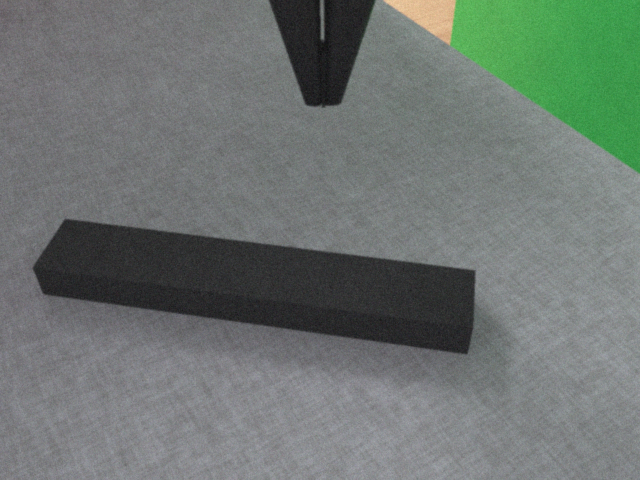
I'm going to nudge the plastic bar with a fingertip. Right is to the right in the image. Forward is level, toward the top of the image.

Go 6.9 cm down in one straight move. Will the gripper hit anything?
No.
